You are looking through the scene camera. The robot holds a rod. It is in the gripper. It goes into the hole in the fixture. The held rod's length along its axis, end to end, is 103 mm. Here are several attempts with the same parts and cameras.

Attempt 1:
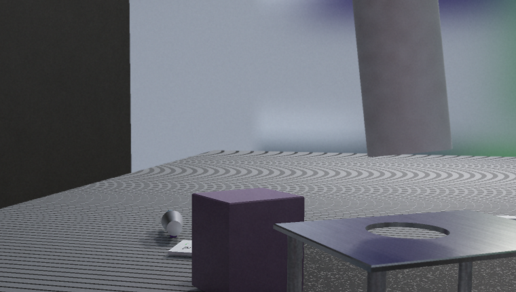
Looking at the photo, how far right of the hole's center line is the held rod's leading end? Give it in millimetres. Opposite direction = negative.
0

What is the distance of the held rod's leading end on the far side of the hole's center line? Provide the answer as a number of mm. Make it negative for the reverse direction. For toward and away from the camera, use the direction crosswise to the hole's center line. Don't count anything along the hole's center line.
0

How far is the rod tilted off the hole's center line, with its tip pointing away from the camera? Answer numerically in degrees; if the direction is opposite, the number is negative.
-3
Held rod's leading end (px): (409, 152)
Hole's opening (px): (406, 229)
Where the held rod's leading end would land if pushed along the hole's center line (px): (406, 230)
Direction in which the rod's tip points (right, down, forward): [0.10, 0.99, 0.01]

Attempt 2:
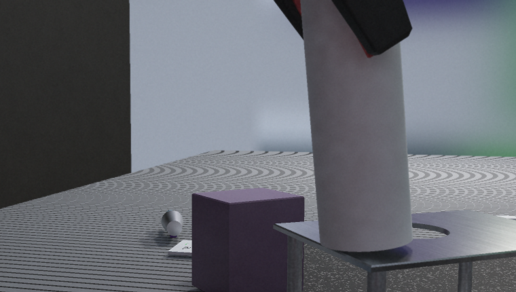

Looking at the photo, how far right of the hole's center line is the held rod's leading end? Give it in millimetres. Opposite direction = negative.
-12

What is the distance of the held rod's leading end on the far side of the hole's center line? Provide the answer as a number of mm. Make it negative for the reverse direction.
-26

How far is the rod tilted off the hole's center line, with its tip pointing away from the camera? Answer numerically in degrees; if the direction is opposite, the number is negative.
2
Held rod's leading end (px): (365, 239)
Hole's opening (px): (406, 229)
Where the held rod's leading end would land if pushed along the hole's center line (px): (365, 245)
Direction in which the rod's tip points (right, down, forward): [0.09, 0.99, 0.11]

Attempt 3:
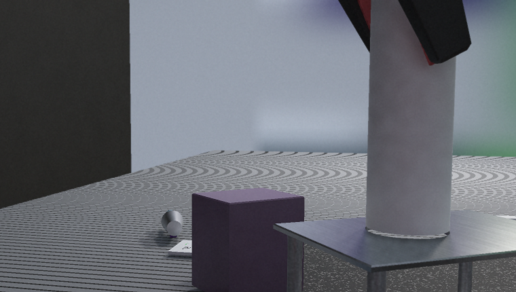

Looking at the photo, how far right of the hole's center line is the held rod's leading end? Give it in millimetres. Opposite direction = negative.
0

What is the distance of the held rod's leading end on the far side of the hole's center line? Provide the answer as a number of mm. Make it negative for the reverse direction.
0

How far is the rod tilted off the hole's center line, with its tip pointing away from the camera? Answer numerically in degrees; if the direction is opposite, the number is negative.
0
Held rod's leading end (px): (406, 227)
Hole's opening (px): (406, 229)
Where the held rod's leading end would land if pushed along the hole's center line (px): (406, 229)
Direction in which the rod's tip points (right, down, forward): [0.00, 1.00, 0.09]

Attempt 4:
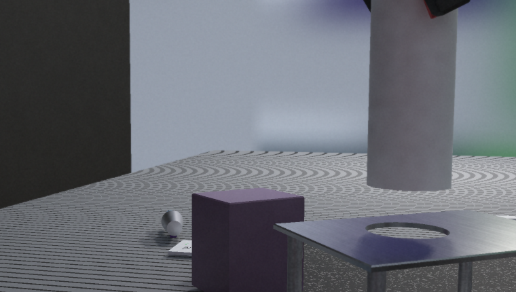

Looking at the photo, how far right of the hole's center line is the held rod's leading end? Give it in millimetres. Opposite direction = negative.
0

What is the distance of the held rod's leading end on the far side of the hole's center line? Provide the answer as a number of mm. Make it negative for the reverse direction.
0

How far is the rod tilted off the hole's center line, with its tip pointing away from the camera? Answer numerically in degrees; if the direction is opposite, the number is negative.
0
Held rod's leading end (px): (408, 185)
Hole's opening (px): (406, 229)
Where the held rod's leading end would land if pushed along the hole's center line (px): (406, 229)
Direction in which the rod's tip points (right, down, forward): [0.00, 1.00, 0.09]

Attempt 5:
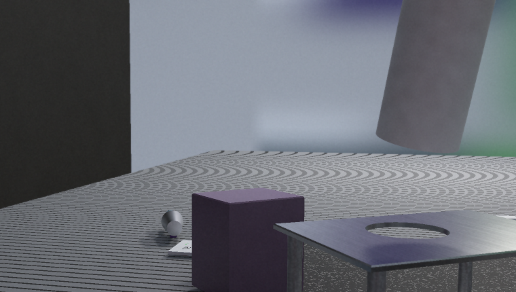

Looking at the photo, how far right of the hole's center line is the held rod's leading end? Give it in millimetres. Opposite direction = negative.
2

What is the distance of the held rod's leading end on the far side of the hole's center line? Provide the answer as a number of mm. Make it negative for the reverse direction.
1

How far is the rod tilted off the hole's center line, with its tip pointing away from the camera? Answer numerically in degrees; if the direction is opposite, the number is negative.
9
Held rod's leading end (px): (416, 140)
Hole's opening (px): (406, 229)
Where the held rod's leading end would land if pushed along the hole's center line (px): (414, 229)
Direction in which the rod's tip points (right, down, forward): [-0.13, 0.95, 0.29]
